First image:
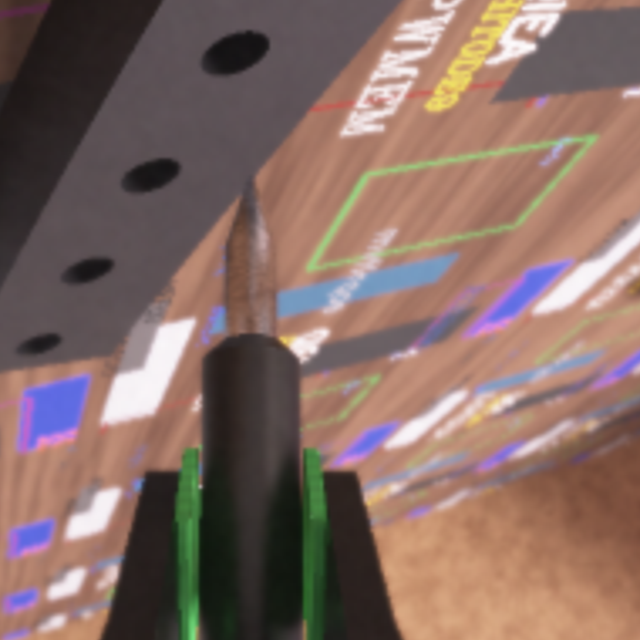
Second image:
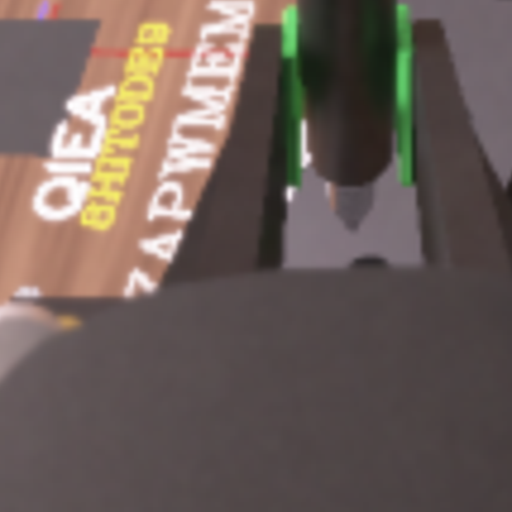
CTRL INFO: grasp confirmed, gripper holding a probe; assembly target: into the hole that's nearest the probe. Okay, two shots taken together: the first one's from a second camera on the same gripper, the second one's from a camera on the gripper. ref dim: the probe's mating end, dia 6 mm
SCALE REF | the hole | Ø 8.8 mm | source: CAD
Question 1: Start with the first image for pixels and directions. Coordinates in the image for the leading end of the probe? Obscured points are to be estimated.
(251, 177)
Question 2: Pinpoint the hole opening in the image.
(235, 54)
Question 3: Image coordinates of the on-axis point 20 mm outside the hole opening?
(292, 192)
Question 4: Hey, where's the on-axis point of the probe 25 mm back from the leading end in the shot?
(251, 389)
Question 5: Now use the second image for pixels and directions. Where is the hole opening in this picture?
(366, 283)
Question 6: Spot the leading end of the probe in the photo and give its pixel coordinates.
(352, 229)
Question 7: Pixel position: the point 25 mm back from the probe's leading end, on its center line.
(350, 136)
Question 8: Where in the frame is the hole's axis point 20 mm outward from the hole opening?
(317, 226)
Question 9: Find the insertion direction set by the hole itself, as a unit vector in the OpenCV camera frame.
[0.39, 0.54, 0.74]
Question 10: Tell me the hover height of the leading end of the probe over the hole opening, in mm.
16.3
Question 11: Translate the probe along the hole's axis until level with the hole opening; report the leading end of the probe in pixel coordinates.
(390, 275)
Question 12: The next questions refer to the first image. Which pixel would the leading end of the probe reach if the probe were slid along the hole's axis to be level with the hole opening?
(206, 64)
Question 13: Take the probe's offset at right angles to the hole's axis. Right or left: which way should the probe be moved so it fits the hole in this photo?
right
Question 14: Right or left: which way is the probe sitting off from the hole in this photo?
left
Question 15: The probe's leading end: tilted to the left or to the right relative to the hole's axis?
Right
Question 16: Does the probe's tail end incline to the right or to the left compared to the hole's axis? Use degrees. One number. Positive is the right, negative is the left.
-18.9
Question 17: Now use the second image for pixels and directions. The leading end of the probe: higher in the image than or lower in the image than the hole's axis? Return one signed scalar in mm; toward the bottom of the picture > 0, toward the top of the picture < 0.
-0.5
